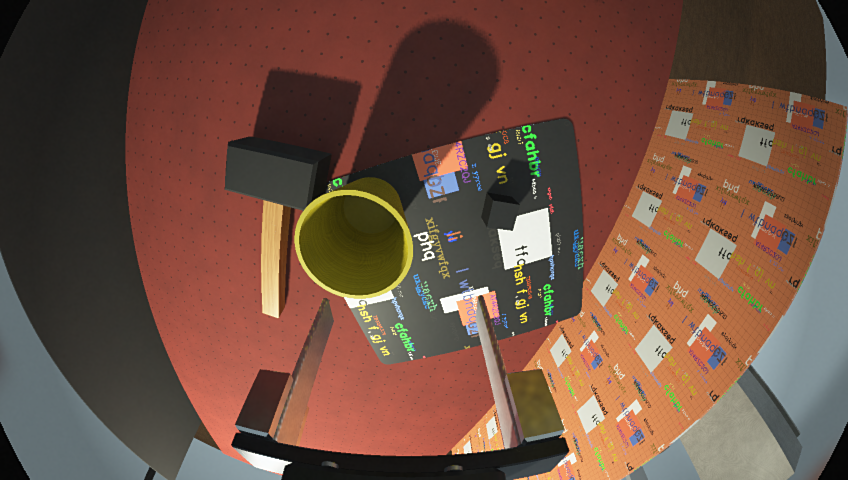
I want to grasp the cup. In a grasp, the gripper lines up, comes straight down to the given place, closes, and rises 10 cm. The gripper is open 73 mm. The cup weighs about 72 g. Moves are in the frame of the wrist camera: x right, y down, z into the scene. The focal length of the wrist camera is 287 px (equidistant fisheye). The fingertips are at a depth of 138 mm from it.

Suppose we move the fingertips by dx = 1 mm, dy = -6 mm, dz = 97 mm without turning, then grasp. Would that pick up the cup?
No
